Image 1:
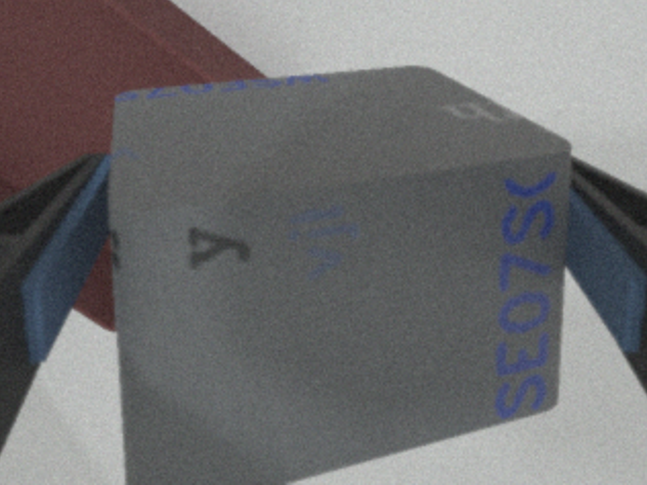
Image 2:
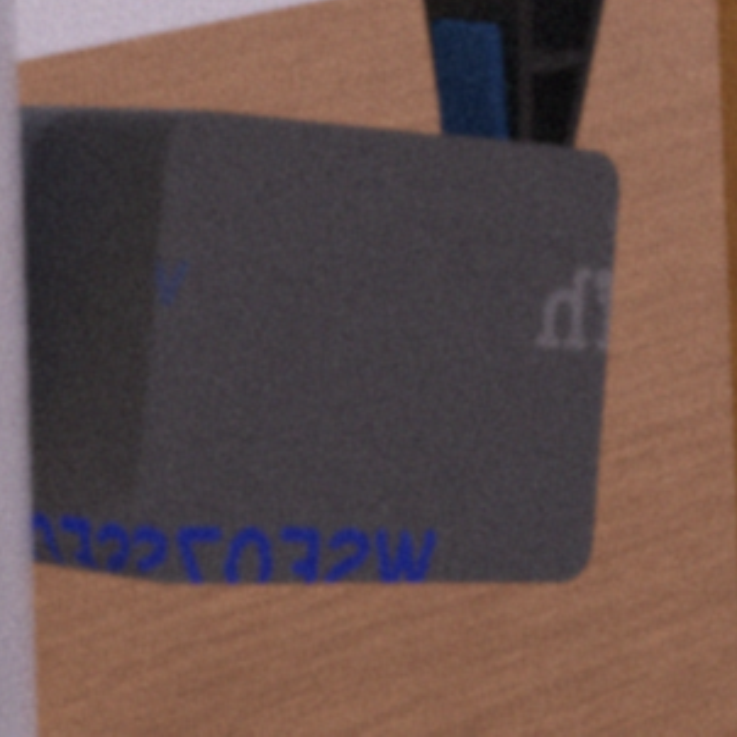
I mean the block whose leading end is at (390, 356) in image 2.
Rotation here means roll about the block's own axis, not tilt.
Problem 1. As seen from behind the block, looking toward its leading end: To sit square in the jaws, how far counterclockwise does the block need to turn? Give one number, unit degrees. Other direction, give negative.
-15
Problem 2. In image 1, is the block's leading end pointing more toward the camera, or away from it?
Away
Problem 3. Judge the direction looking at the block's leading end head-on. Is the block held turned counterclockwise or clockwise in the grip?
Clockwise
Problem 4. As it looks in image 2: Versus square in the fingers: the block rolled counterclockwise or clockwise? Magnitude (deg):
15° clockwise
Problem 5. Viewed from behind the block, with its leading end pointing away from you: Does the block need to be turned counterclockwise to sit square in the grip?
No
